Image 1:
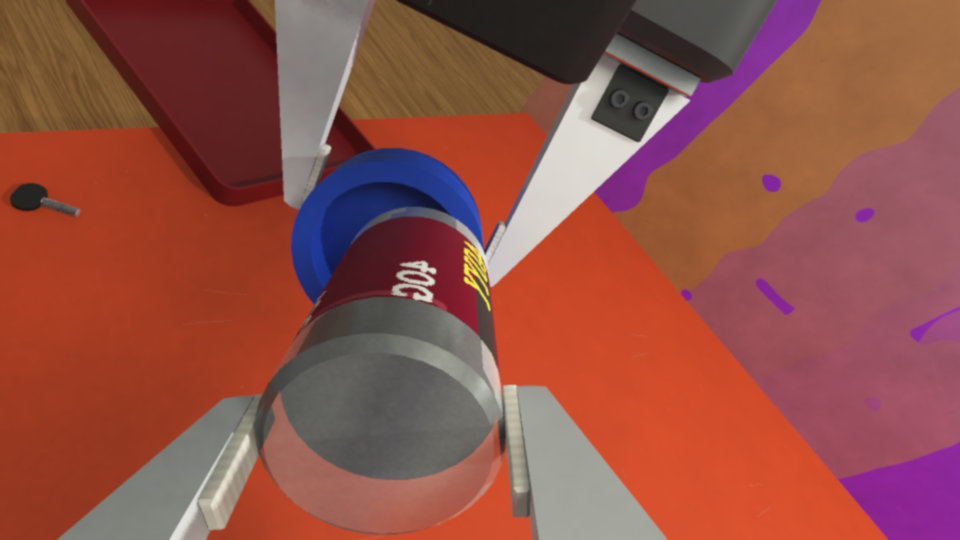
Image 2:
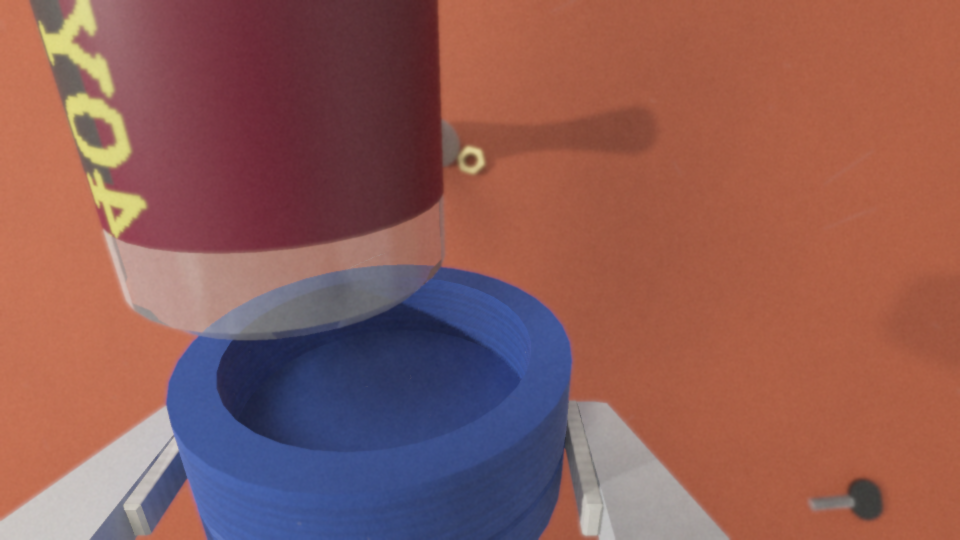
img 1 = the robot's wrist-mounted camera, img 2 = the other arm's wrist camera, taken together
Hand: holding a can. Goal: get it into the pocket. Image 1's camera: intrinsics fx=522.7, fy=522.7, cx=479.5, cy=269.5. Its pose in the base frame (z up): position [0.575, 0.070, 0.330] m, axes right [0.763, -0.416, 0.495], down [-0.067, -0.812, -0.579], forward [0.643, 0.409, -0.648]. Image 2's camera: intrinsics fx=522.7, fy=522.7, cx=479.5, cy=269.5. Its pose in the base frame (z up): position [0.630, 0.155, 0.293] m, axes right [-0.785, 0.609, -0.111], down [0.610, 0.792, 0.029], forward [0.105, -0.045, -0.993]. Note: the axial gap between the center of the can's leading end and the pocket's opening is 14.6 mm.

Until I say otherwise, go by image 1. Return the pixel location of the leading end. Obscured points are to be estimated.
(417, 273)
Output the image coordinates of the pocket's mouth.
(388, 256)
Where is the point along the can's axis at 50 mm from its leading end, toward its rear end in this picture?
(396, 374)
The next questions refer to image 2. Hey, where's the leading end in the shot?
(299, 269)
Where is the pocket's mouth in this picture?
(381, 341)
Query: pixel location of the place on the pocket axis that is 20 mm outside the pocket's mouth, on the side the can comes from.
(369, 219)
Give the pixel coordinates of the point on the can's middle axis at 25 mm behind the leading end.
(268, 71)
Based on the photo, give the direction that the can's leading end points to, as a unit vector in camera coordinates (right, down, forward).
[0.00, 0.91, 0.42]
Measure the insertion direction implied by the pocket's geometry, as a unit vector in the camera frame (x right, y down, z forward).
[0.00, 0.91, 0.42]
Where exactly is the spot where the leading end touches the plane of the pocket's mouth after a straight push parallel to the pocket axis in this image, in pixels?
(314, 359)
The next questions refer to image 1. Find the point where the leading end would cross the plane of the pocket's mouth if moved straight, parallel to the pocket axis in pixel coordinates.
(421, 254)
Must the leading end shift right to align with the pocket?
No
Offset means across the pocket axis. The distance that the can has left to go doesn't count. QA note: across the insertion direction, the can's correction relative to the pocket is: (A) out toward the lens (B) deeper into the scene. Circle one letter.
B
